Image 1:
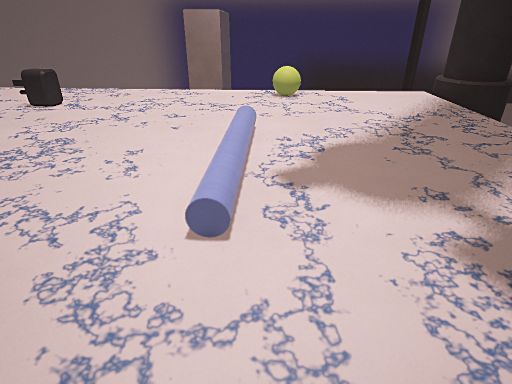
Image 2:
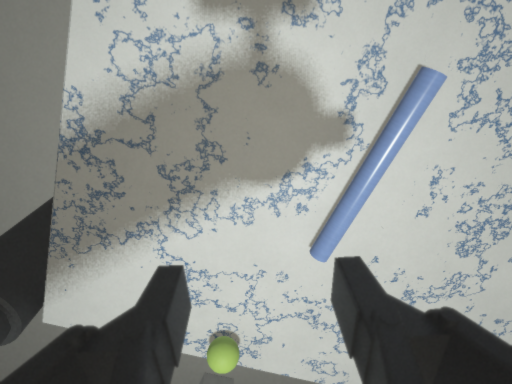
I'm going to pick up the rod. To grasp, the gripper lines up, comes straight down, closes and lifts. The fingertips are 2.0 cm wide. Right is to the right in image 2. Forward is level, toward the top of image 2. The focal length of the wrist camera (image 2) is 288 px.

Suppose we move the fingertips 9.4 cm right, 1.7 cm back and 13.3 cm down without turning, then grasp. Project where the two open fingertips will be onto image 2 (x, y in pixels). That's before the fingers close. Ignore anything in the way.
[339, 178] and [403, 175]

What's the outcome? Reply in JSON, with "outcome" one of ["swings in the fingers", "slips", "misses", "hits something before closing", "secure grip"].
{"outcome": "slips"}

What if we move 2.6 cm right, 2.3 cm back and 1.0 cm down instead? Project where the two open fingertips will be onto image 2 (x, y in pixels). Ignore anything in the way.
[259, 309] and [380, 303]

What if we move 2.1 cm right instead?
[248, 285] and [392, 278]
